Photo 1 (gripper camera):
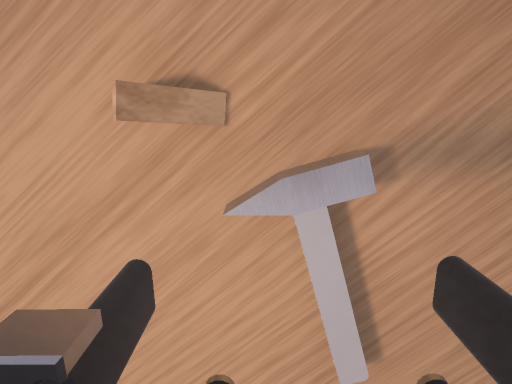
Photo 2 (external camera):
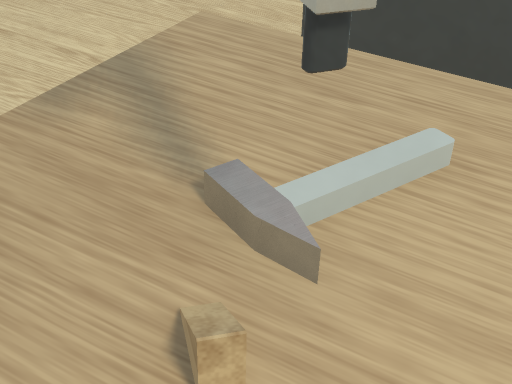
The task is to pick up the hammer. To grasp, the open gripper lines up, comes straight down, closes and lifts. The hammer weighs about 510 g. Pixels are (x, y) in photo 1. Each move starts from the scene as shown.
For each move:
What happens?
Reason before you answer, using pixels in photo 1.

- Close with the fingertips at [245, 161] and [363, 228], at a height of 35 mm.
Way in: clear.
Between the pads: nothing. They close 8 mm short of it.
Answer: The fingers miss it, and close on air.

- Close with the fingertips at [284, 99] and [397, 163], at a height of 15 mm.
Way in: clear.
The fingers overlap it by 12 mm from their tips.
They only catch its edge, so the first finger pushes it aside.
Answer: A finger catches its edge, and pushes it aside.
